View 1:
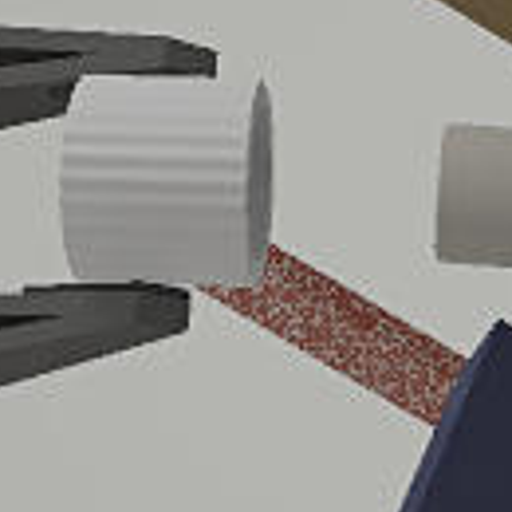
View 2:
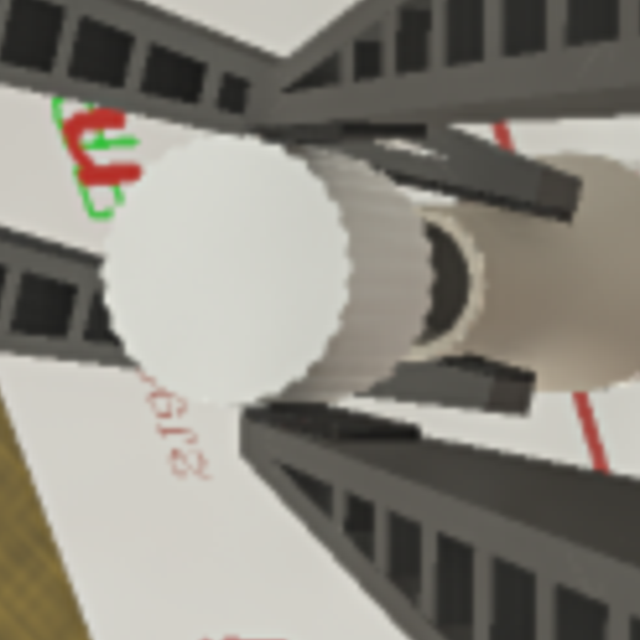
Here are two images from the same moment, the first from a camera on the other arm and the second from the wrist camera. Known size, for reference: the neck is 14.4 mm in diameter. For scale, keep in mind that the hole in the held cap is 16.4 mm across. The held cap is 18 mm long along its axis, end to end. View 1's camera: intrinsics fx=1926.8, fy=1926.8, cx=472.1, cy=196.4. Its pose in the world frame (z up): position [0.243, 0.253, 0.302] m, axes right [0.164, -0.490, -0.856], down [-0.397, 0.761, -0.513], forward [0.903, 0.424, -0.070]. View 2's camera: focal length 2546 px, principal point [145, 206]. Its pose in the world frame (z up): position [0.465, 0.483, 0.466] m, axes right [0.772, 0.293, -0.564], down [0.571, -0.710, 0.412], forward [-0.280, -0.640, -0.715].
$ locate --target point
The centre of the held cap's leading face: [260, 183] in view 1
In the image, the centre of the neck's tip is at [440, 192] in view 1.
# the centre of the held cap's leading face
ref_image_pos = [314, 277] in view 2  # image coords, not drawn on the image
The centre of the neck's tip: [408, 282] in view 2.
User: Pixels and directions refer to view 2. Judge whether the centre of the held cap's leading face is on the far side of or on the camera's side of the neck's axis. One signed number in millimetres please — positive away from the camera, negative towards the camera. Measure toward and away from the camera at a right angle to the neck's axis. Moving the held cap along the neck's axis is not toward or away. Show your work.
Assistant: View 2: leading end at [314, 277], neck at [408, 282]
View 1: leading end at [260, 183], neck at [440, 192]
Let g be the gap along the axis, d the offset away from view 2's camera, and s the offset downward in view 2
s ≈ -0.8 mm
In view 2 it looks 7.8 mm out along the axis: 0.36 g + 0.93 d = 7.8
In view 1 it looks 18.6 mm out along the axis: 1.0 g + 0.05 d - 0.01 s = 18.6
Solving: g = 18.5 mm, d = 1.2 mm
Answer: 1.2
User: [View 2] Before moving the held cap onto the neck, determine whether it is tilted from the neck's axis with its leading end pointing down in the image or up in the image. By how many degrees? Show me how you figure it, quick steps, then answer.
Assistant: Leading end at [314, 277]
10 mm back along its center line: [266, 273]
If it were straight, that would be at [266, 279]
The difference has a component of 6.3 px up in the image
At about 12.31 px/mm, that's 6.3 / 12.31 = 0.5 mm
Its back end leans asin(0.5 / 10) = 3° that way, so its leading end points down in the image
Answer: 3° down
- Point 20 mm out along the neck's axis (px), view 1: [248, 177]
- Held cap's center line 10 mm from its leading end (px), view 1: [163, 180]
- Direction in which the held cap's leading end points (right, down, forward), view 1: [1.00, 0.03, -0.03]
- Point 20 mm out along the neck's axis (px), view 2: [322, 286]
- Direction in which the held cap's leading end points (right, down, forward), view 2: [0.45, 0.06, 0.89]
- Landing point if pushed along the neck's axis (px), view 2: [393, 273]
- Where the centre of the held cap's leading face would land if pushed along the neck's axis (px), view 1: [439, 197]
